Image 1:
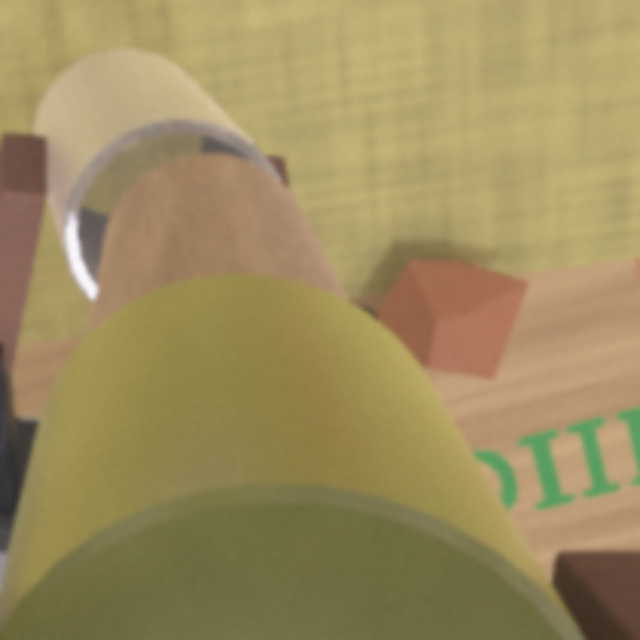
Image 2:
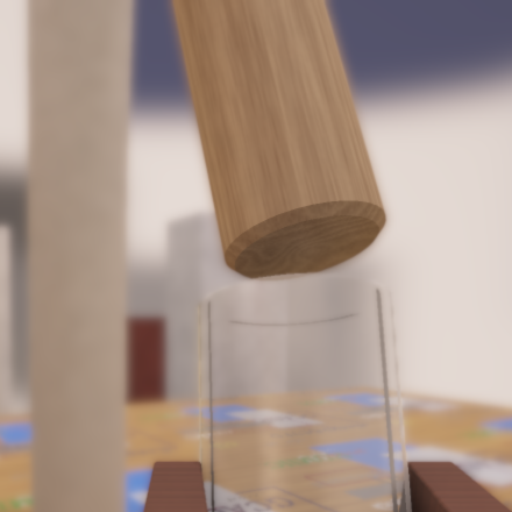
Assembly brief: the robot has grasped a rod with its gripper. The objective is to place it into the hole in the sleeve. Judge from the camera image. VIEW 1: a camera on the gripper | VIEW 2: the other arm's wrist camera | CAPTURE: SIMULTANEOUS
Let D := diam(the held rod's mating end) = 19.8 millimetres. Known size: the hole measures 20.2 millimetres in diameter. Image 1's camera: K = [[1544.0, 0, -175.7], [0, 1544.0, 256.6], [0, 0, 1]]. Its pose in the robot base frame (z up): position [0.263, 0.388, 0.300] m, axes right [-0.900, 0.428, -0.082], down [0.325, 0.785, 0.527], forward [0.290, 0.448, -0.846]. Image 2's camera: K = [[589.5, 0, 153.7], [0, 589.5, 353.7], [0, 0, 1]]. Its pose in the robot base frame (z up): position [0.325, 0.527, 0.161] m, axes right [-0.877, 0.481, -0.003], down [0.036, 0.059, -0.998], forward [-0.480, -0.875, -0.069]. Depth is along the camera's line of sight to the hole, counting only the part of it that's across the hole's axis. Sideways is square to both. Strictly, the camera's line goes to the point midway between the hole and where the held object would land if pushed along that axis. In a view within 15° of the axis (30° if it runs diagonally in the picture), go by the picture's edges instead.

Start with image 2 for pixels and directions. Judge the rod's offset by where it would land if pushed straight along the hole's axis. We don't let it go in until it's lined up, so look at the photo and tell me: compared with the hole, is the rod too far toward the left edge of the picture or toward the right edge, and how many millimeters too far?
Toward the right edge, 1.9 mm
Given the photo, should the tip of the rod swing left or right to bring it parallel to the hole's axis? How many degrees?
Left, 10 degrees
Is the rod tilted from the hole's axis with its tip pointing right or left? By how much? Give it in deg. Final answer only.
Right, 10 degrees
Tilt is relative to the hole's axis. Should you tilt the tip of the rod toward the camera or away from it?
away
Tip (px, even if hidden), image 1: (205, 251)
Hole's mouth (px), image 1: (176, 229)
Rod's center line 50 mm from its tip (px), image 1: (227, 399)
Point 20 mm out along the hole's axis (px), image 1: (211, 289)
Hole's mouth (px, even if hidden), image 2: (291, 303)
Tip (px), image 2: (305, 251)
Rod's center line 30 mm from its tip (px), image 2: (256, 51)
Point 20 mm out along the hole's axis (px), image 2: (284, 152)
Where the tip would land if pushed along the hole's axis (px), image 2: (308, 302)
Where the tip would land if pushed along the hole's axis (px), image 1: (194, 233)
